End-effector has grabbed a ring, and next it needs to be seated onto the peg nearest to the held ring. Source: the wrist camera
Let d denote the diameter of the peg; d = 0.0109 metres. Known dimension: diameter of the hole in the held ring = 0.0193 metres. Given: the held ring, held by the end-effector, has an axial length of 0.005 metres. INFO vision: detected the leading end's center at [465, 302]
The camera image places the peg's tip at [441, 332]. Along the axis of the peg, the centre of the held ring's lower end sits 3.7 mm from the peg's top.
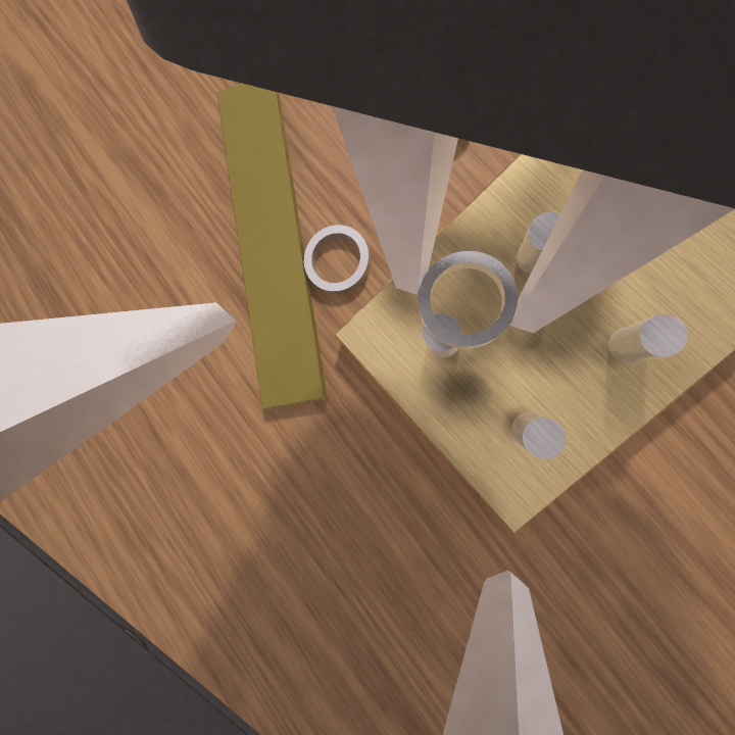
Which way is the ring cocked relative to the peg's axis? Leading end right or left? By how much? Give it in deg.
Left, 3°

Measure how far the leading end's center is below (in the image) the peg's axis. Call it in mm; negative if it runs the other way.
-7.5

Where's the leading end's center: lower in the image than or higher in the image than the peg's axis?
Higher

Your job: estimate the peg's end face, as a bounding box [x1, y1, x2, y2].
[422, 313, 460, 351]

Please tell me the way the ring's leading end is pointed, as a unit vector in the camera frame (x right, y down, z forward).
[0.15, 0.09, 0.98]

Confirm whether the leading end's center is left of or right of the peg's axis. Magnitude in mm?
Right, 6.7 mm

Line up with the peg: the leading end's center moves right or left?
Left

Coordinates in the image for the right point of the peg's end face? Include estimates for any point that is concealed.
[460, 331]

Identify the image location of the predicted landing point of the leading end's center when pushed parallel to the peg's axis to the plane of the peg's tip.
[465, 305]

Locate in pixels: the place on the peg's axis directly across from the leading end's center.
[440, 330]

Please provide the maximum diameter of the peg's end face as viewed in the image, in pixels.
39 px

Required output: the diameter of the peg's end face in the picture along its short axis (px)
37 px

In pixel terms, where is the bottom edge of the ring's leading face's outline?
[466, 348]
